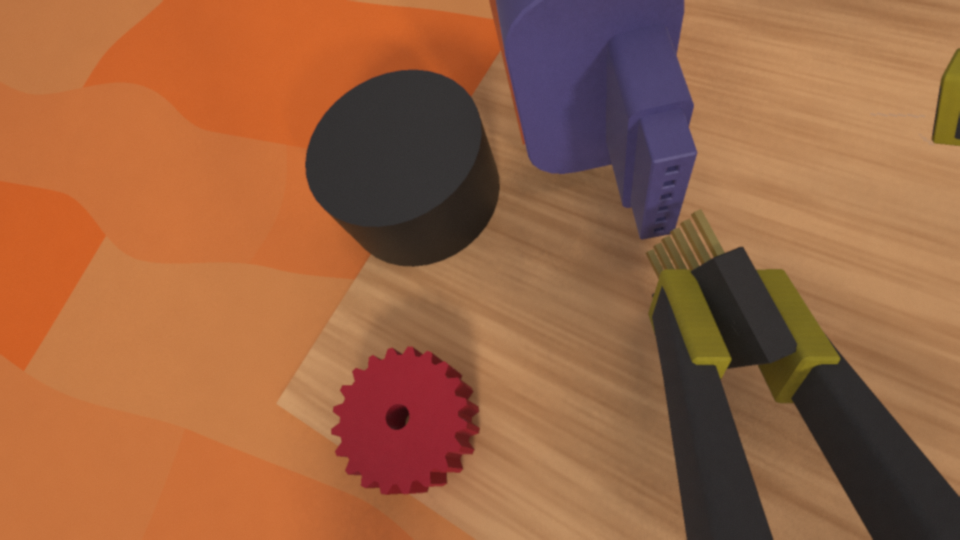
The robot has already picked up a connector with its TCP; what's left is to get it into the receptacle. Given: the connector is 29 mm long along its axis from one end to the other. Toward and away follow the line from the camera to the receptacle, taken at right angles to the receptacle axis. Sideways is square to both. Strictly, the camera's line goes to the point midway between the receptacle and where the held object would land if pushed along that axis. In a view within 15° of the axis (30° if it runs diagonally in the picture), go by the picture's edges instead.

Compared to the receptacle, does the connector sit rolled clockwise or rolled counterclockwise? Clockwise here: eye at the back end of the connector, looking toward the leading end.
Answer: clockwise
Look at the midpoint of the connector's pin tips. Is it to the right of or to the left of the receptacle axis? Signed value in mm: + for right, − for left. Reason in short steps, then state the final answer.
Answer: Leading end at (669, 233), receptacle at (665, 203)
Gap along the axis ≈ 5.3 mm
Pushed straight in, it lands at (663, 212)
Its miss has a component of 3.9 px left
Scale that way ≈ 5.04 px/mm
Offset = 3.9 / 5.04 = 0.8 mm
Answer: -0.8
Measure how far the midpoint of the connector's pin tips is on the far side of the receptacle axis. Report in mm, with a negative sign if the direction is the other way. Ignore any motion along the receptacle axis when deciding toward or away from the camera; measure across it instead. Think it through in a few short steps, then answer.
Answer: Leading end at (669, 233), receptacle at (665, 203)
Gap along the axis ≈ 5.3 mm
Pushed straight in, it lands at (663, 212)
Its miss has a component of 8.0 px to the far side
Scale that way ≈ 2.08 px/mm
Offset = 8.0 / 2.08 = 3.8 mm
Answer: 3.8
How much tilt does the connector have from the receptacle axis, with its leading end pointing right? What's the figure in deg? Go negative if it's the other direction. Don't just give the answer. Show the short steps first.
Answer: Leading end at (669, 233)
20 mm back along its center line: (715, 320)
If it were straight, that would be at (696, 323)
The difference has a component of 19.6 px right
At about 5.4 px/mm, that's 19.6 / 5.4 = 3.6 mm
Its back end leans asin(3.6 / 20) = 10° that way, so its leading end points left
Answer: -10
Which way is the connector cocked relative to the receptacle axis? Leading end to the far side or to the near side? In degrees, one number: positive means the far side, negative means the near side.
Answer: -15
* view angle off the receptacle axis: 63°
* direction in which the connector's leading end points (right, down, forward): [-0.38, -0.90, 0.23]
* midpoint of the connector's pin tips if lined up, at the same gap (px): (671, 225)
